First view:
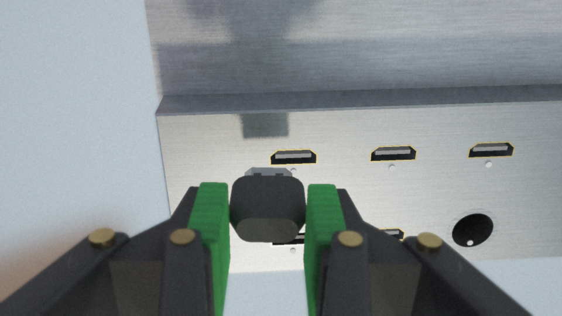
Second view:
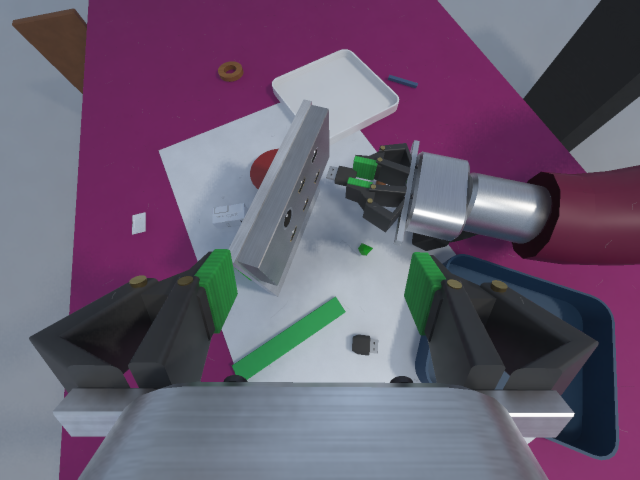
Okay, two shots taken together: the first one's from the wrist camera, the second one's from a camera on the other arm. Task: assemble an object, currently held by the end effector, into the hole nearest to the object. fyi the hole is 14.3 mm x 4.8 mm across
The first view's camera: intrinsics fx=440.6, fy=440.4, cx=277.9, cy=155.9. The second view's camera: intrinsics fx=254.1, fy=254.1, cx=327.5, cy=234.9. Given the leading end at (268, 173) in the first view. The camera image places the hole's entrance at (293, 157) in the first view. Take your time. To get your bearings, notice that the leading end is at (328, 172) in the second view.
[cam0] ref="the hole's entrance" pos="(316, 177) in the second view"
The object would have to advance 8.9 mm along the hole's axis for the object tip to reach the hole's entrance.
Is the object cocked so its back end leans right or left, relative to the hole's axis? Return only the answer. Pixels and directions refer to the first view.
left
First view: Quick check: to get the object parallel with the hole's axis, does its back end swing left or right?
right
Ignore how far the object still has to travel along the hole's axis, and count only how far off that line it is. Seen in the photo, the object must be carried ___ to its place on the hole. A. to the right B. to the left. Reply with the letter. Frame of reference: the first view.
A
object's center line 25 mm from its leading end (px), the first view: (267, 224)
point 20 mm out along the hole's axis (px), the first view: (300, 190)
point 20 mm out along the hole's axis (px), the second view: (336, 182)
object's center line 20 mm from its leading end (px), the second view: (347, 177)
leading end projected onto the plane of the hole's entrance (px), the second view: (319, 170)
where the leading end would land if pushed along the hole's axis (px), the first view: (267, 159)
